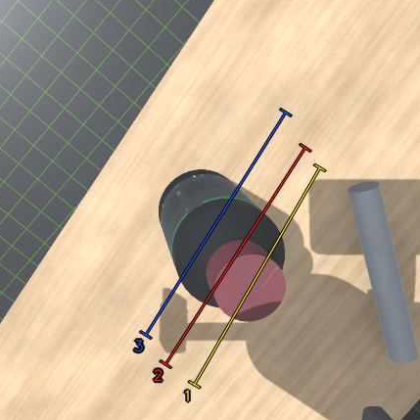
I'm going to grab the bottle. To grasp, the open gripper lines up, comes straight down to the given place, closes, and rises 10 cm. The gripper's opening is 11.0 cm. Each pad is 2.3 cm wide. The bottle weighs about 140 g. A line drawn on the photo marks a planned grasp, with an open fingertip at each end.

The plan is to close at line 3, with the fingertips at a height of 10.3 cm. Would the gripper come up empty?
Yes.
